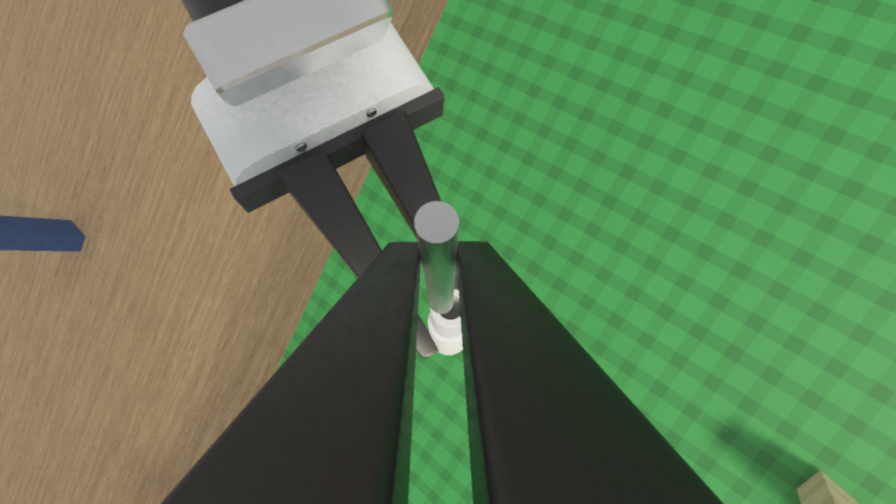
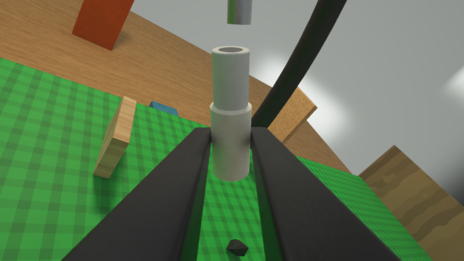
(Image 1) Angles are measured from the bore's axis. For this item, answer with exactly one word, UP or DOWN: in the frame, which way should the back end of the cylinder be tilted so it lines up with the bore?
UP

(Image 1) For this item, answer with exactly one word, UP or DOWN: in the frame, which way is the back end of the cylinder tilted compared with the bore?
DOWN

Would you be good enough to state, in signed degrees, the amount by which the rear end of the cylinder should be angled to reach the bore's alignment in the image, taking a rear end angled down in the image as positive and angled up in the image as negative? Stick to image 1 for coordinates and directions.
-4°

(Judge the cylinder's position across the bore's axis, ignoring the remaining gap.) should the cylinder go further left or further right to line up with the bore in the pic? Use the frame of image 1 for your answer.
further right

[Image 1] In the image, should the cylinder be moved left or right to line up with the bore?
Right

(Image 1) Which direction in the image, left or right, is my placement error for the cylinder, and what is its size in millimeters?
Left, 3.2 mm
